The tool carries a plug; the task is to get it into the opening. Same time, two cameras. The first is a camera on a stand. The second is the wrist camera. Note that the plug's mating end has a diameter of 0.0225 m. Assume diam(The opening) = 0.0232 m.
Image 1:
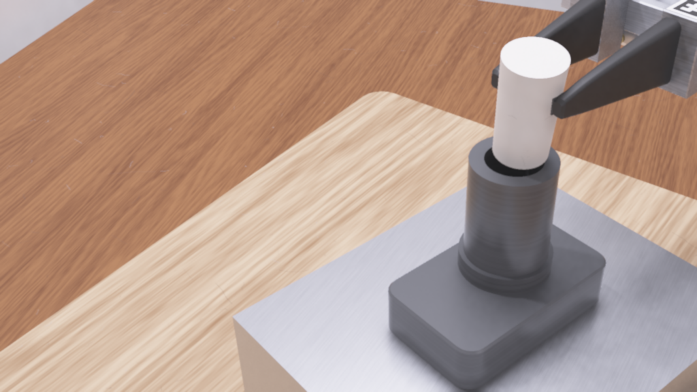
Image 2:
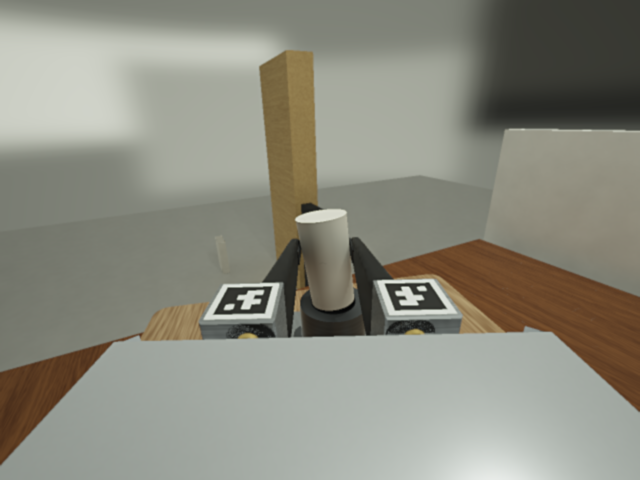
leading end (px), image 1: x=520, y=150
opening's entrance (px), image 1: x=514, y=159
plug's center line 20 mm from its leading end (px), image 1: x=526, y=110
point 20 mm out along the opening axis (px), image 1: x=518, y=115
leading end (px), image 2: x=333, y=299
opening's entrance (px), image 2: x=333, y=300
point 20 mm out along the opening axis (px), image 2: x=332, y=266
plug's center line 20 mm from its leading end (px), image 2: x=327, y=262
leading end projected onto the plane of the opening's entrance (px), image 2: x=333, y=304
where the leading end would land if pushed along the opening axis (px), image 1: x=519, y=156

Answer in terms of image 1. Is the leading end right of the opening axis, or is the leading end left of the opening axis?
right

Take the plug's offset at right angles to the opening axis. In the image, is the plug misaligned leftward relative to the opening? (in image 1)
No

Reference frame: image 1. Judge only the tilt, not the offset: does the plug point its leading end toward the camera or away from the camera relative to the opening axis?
away

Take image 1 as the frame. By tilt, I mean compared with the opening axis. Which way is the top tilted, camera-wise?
Toward the camera.

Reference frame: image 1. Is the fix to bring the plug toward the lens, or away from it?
Toward the lens, 2 mm.

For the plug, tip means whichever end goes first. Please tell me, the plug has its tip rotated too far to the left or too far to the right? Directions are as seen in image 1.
Too far to the left.

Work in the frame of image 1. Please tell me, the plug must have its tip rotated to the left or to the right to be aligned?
To the right.

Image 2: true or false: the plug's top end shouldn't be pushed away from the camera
true

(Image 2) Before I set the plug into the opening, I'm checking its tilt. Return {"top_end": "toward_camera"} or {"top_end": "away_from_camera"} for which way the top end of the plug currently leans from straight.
{"top_end": "away_from_camera"}
